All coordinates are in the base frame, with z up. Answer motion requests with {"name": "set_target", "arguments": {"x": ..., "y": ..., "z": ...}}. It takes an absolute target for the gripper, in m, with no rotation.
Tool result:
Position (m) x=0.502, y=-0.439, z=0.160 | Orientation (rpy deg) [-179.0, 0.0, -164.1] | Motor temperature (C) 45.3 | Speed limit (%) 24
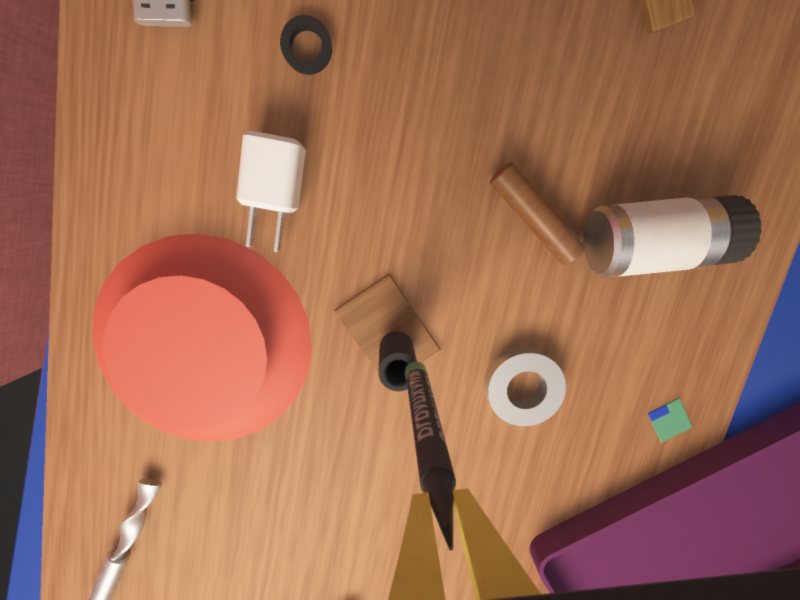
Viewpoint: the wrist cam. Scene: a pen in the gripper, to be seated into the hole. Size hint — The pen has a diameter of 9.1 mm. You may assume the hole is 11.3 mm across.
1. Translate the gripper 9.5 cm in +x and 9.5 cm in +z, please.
{"name": "set_target", "arguments": {"x": 0.597, "y": -0.439, "z": 0.255}}
